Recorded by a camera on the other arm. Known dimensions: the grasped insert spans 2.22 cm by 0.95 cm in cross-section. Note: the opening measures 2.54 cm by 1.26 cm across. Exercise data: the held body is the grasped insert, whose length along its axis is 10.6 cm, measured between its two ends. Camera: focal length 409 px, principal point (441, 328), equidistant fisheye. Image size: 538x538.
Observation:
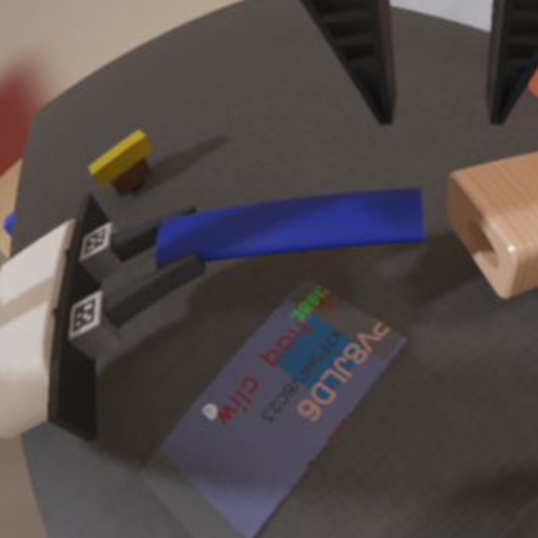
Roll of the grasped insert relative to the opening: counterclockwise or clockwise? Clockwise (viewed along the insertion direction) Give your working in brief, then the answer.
Across its tip, its midline runs from (420, 188) to (424, 240)
Matched to the opening, that would run from (421, 194) to (423, 235)
So it's rolled about 18° clockwise
=> clockwise
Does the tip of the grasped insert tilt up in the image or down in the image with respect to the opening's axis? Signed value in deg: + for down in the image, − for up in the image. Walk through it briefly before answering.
Tip at (422, 213)
50 mm back along its center line: (287, 224)
If it were straight, that would be at (287, 260)
The difference has a component of 36.9 px up in the image
At about 2.77 px/mm, that's 36.9 / 2.77 = 13.3 mm
Its rear end leans asin(13.3 / 50) = 15° that way, so its tip points down in the image
=> 15
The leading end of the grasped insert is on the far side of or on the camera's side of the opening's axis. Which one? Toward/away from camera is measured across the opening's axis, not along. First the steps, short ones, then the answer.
Tip at (422, 213), opening at (482, 243)
Gap along the axis ≈ 20.9 mm
Pushed straight in, it lands at (473, 198)
Its miss has a component of 5.6 px towards the camera
Scale that way ≈ 1.04 px/mm
Offset = 5.6 / 1.04 = 5.4 mm
=> camera's side
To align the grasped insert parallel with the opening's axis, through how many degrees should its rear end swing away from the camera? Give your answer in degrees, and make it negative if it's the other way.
-14
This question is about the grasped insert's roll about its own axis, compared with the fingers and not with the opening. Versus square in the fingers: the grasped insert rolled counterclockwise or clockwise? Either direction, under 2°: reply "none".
clockwise
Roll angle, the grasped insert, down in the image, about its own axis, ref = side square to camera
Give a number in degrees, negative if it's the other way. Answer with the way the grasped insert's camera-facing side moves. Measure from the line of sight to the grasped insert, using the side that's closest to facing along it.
-29
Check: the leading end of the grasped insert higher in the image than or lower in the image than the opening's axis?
higher
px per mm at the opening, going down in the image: 2.6
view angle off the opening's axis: 67°
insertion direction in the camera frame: [0.90, -0.36, 0.23]
